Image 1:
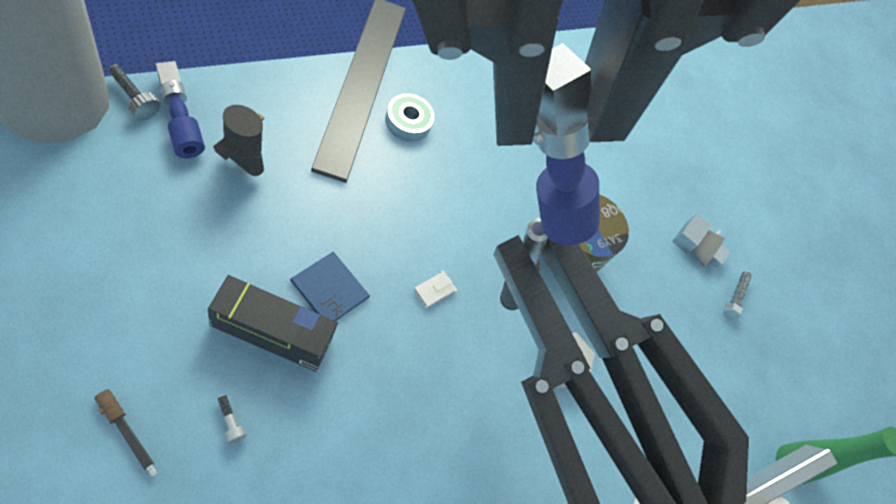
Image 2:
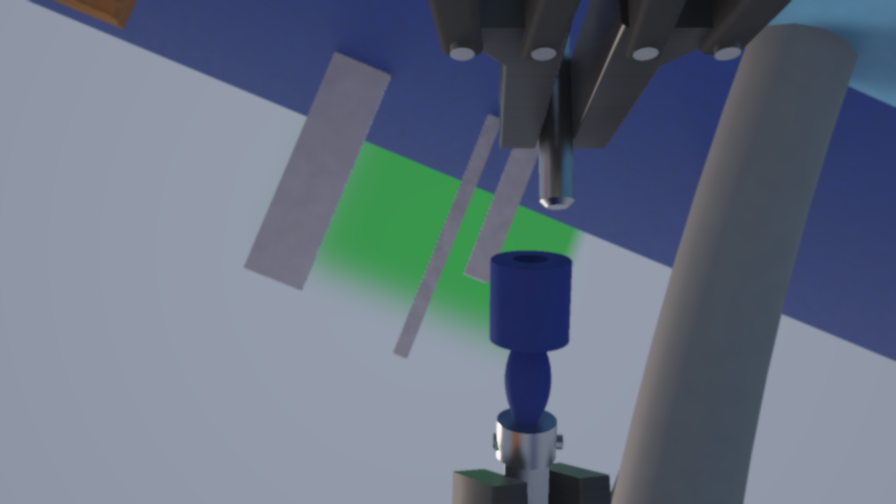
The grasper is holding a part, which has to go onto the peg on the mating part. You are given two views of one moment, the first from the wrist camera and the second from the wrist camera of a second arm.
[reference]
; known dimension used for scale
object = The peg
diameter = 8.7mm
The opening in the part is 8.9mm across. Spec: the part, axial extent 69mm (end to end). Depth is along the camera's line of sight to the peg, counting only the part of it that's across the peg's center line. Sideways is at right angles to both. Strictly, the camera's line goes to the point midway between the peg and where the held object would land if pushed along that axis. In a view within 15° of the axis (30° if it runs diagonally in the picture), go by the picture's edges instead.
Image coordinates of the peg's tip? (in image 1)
(539, 228)
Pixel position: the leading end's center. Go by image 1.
(570, 221)
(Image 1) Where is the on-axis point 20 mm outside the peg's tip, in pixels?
(545, 212)
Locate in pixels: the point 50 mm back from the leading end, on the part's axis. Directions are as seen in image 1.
(562, 119)
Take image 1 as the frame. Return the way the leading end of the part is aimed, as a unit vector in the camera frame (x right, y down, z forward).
[0.20, 0.53, 0.83]
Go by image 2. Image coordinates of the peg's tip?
(557, 207)
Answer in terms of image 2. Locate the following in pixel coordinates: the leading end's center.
(531, 258)
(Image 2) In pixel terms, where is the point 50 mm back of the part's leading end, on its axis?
(526, 447)
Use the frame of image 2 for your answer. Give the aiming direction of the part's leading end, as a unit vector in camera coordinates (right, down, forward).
[0.00, -0.98, -0.21]
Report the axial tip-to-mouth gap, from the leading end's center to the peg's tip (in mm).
14.0 mm
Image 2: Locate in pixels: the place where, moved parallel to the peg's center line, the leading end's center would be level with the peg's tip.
(530, 202)
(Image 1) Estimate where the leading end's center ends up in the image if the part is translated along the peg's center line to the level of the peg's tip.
(564, 231)
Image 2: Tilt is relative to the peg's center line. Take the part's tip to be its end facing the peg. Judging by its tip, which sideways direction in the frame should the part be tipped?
Left
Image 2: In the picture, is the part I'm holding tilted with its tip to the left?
No
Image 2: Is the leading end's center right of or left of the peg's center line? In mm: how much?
Left, 6.7 mm
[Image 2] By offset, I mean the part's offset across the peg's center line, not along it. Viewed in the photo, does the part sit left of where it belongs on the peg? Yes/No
Yes
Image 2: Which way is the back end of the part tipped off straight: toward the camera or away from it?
The back end is tipped away from the camera.
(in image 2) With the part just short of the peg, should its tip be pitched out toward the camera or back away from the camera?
Back away from the camera
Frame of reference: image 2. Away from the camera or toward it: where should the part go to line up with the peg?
Away from it
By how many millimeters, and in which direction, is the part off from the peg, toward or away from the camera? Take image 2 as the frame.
6.2 mm toward the camera
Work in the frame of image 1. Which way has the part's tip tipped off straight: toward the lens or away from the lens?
Toward the lens, by 13°.
